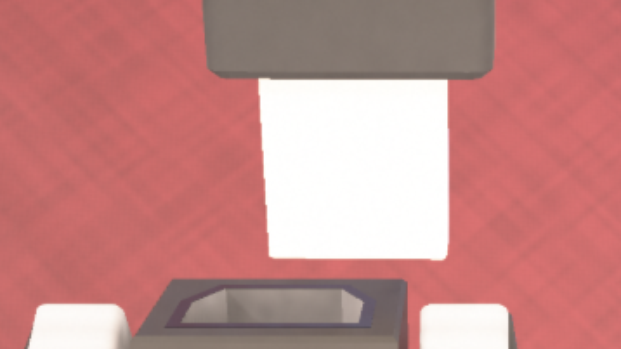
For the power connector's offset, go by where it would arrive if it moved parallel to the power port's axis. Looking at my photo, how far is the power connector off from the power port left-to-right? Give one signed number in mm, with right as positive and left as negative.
+7.0 mm
